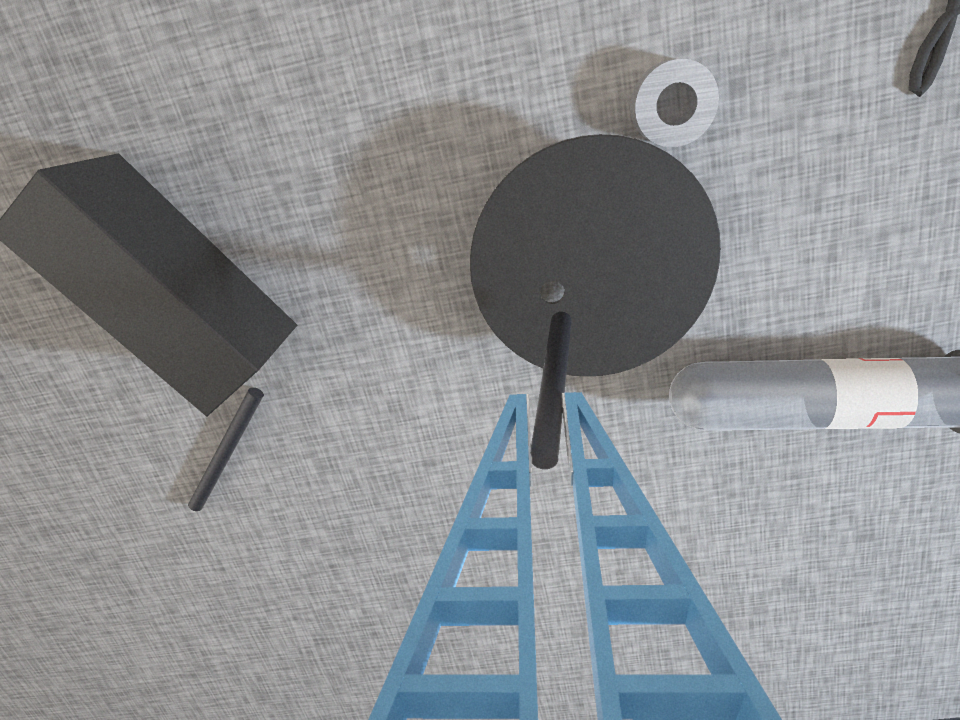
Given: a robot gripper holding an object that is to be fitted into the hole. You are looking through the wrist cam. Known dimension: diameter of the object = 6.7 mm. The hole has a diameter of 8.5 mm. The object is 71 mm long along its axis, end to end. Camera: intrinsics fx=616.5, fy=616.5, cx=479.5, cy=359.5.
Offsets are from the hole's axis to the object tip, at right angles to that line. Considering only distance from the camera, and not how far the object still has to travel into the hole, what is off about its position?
It is too far from the camera

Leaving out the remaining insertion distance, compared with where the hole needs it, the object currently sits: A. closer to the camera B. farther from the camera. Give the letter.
B

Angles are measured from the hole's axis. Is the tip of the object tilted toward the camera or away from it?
toward

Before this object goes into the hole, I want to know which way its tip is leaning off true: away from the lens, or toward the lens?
Toward the lens

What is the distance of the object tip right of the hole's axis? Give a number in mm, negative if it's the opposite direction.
1.3

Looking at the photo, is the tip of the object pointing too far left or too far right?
It's pointing too far right.

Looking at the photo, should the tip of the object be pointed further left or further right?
It should be pointed further left.
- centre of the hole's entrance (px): (552, 292)
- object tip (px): (561, 320)
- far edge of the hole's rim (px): (554, 304)
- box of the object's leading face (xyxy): [551, 311, 571, 329]
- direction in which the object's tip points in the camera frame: [0.17, -0.50, 0.85]
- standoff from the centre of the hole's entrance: 12.1 mm
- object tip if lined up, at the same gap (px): (554, 304)
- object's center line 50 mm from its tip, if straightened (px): (574, 391)
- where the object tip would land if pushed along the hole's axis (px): (558, 307)
